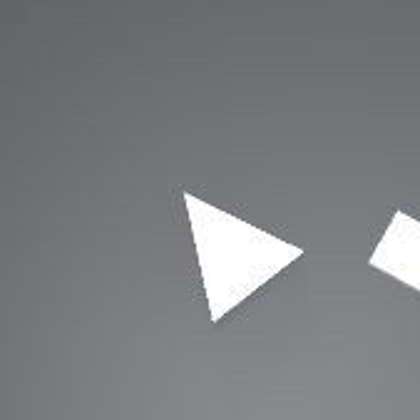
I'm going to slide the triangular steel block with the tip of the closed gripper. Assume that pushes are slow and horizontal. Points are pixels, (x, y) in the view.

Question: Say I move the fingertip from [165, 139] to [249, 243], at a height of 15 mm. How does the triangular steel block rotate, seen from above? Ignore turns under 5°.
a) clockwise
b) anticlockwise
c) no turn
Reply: c
